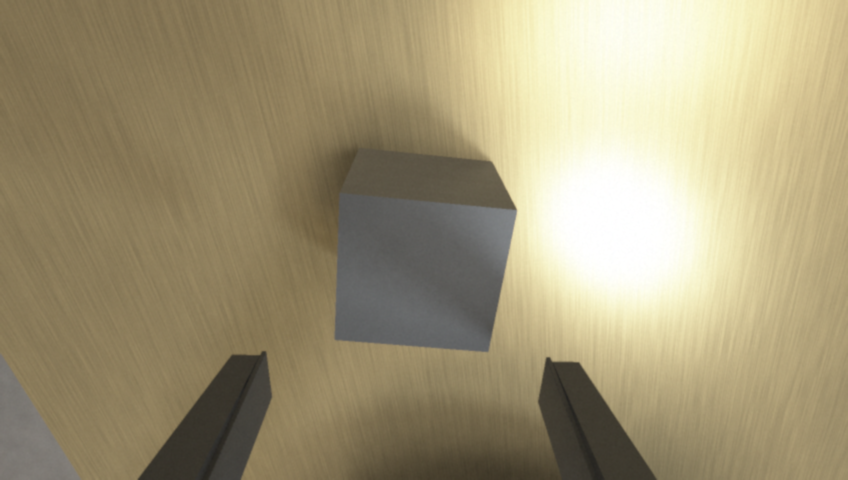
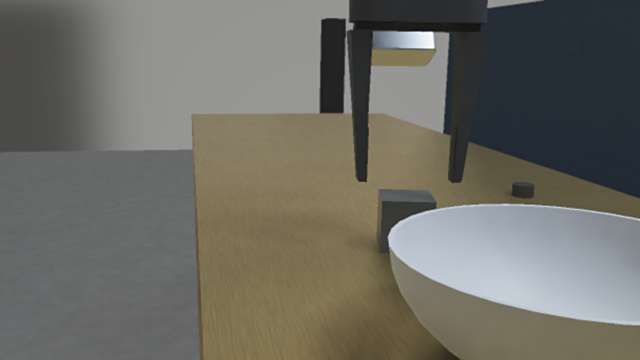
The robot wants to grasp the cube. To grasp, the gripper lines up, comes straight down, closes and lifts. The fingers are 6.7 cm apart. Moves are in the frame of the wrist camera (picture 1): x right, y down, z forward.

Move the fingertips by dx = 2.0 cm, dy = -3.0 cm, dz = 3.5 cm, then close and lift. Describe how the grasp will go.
A finger hits the cube on the way in.

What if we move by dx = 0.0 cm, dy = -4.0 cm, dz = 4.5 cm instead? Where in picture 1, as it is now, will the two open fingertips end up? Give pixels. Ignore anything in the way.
(312, 219) and (509, 224)

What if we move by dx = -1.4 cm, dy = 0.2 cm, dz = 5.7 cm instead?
(282, 335) and (466, 339)

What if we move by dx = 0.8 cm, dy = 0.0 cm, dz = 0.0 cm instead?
(302, 374) and (573, 379)
